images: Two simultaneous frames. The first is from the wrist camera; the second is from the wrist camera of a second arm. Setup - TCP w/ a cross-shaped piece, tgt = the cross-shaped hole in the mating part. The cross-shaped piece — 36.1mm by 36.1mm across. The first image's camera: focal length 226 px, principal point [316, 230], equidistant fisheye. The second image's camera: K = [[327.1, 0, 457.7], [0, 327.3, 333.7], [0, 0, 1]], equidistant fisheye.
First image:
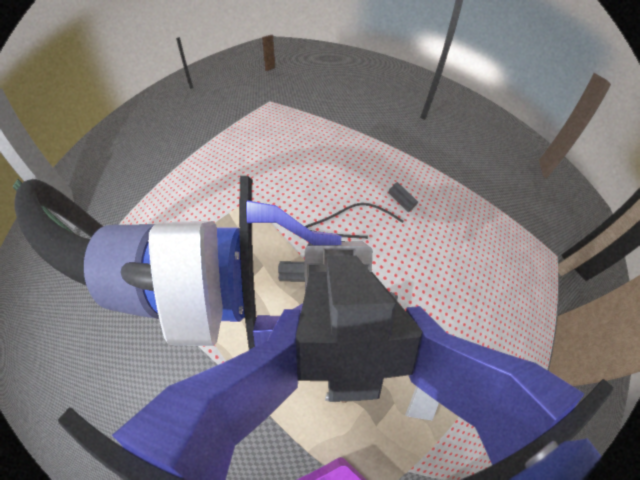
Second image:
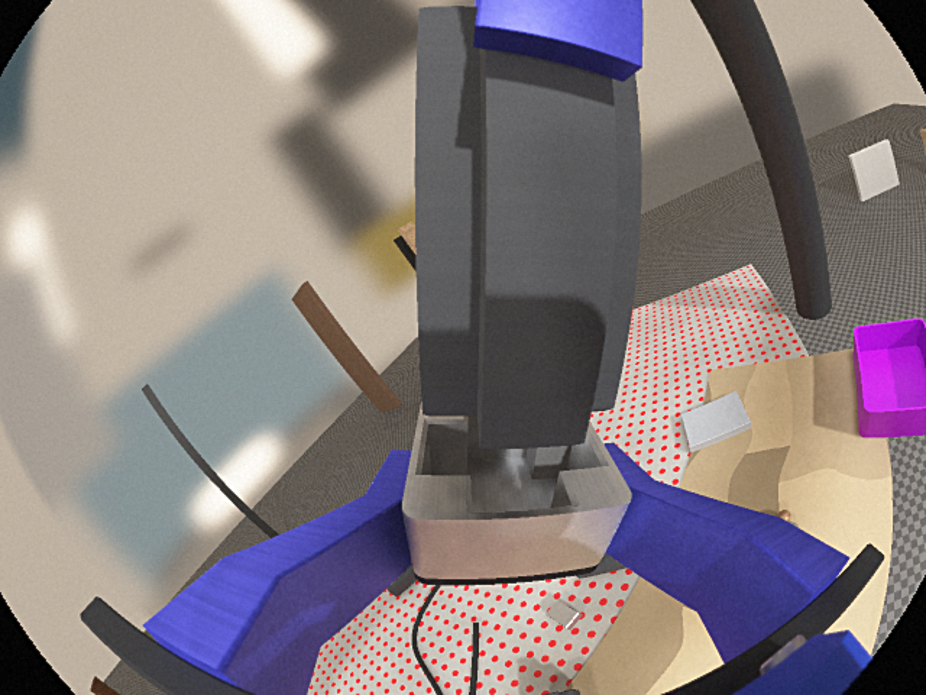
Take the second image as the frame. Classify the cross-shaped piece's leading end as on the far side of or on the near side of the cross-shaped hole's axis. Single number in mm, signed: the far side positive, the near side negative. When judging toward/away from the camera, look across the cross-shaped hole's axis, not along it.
0.5
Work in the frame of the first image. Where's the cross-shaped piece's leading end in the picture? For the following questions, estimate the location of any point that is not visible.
[340, 285]
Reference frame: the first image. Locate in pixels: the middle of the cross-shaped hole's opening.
[338, 279]
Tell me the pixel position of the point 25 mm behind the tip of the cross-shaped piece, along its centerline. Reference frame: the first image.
[344, 301]
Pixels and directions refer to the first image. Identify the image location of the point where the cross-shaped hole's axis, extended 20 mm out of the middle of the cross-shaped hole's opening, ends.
[341, 289]
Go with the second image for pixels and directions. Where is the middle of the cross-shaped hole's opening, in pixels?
[510, 443]
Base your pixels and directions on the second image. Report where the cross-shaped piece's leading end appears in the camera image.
[515, 396]
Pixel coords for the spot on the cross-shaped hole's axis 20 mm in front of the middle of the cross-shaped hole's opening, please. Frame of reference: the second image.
[517, 359]
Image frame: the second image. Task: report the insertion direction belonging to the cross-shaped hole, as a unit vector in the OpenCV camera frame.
[0.00, 0.95, 0.32]
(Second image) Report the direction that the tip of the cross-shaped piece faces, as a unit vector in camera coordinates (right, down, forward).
[0.00, 0.95, 0.32]
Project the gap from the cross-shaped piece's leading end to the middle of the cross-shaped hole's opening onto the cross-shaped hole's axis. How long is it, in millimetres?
11.7 mm
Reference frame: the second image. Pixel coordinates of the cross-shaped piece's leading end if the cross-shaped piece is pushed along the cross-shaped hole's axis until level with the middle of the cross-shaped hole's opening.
[511, 441]
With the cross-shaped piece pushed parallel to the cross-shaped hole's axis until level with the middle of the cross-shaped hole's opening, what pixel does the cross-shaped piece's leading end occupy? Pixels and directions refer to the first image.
[339, 279]
